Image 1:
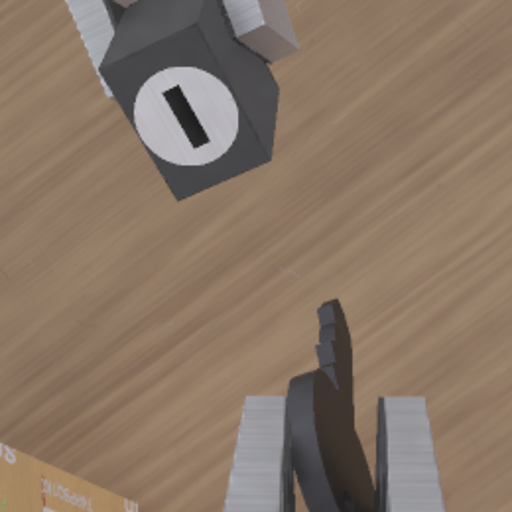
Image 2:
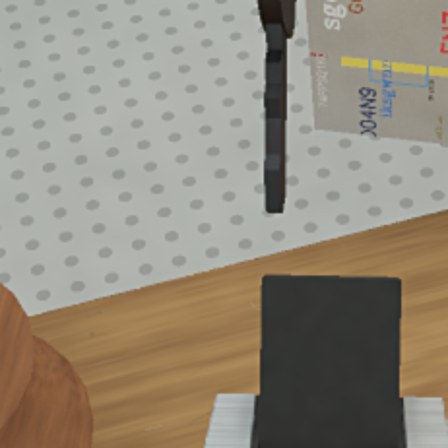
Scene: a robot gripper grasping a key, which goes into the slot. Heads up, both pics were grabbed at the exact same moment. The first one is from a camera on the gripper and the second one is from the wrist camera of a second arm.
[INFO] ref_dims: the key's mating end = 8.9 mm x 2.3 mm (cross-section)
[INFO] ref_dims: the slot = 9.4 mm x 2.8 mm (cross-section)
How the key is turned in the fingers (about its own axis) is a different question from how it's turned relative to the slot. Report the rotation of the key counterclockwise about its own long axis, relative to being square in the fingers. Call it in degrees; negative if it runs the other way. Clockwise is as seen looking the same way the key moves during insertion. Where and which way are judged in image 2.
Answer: +21
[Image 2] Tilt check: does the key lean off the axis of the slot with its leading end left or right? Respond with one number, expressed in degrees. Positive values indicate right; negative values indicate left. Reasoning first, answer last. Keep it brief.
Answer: Leading end at [274, 212]
20 mm back along its center line: [275, 76]
If it were straight, that would be at [276, 75]
The difference has a component of 0.8 px left
At about 6.8 px/mm, that's 0.8 / 6.8 = 0.1 mm
Its back end leans asin(0.1 / 20) = 0° that way
Final answer: 0
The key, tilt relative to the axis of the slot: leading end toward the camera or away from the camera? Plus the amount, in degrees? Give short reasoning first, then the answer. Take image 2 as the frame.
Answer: Leading end at [274, 212]
20 mm back along its center line: [275, 76]
If it were straight, that would be at [276, 75]
The difference has a component of 0.5 px away from the camera
At about 1.58 px/mm, that's 0.5 / 1.58 = 0.3 mm
Its back end leans asin(0.3 / 20) = 1° that way, so its leading end points toward the camera
Final answer: 1° toward
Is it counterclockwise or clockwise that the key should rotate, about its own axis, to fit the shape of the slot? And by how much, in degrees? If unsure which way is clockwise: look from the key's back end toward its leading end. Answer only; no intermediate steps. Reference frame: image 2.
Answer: 5° counterclockwise
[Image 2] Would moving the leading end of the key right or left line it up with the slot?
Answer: right
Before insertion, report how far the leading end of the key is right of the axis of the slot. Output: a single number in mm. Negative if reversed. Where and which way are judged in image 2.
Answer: -7.8
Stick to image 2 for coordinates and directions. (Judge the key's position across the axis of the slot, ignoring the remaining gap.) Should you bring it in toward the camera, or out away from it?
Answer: In toward the camera
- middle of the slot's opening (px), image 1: [186, 117]
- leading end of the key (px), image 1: [333, 307]
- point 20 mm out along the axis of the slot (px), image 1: [170, 177]
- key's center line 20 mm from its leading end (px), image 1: [334, 386]
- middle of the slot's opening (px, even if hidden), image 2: [331, 281]
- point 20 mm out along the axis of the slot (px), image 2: [334, 116]
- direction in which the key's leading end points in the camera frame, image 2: [-0.01, 1.00, 0.03]
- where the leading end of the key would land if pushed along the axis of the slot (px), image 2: [273, 293]
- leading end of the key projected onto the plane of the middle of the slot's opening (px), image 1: [333, 268]
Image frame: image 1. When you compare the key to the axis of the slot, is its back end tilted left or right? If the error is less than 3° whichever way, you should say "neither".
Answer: neither
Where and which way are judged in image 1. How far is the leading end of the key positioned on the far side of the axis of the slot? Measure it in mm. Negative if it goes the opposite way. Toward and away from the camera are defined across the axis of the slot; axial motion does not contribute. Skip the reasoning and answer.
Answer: +21.2
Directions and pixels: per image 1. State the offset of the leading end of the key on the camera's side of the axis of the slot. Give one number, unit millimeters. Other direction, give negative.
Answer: -21.2
